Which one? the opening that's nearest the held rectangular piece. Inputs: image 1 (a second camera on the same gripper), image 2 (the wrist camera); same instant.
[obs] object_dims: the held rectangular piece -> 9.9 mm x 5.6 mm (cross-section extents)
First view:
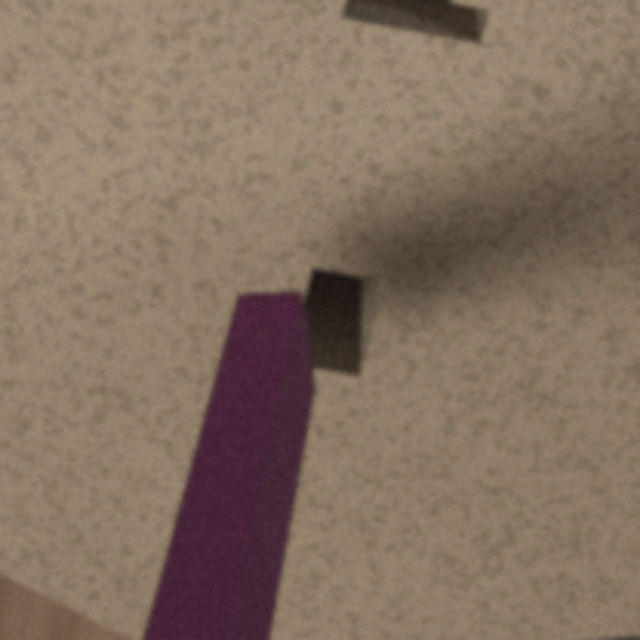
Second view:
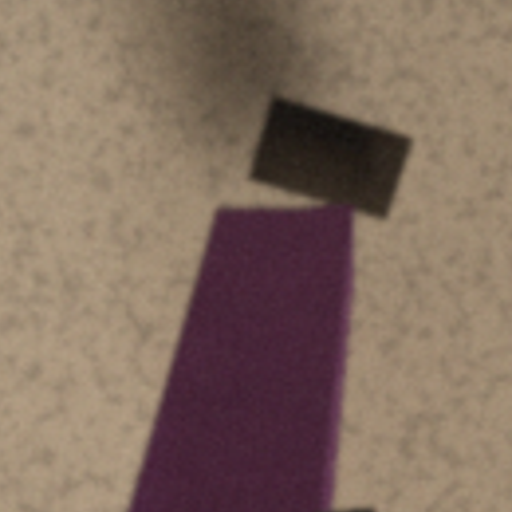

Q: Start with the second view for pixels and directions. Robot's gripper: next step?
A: Swing the held rectangular piece's rear end 5° right and 4° up in the image, pivoting on its leading end. Roll it 19° clockwise, as seen from its rear end. Shift the held rectangular piece 3.5 mm right and 4.7 mm up in the image. Then guide it straight in.
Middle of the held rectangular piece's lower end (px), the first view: (277, 341)
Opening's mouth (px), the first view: (336, 323)
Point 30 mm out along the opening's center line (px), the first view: (331, 559)
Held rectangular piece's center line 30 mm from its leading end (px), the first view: (225, 568)
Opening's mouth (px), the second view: (330, 158)
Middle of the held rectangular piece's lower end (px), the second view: (286, 242)
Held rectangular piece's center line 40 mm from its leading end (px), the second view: (243, 470)
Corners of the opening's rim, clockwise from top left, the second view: (272, 94), (414, 137), (386, 221), (246, 179)
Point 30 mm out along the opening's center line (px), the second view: (350, 261)
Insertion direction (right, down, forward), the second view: [-0.07, -0.26, 0.96]
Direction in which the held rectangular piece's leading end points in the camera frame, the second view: [0.01, -0.33, 0.94]
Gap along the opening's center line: 6.8 mm
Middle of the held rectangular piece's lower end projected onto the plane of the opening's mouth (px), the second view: (283, 220)
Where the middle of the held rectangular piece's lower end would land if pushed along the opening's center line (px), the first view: (280, 295)

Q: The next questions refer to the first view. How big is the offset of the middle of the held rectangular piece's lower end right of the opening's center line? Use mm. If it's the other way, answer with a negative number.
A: -5.2
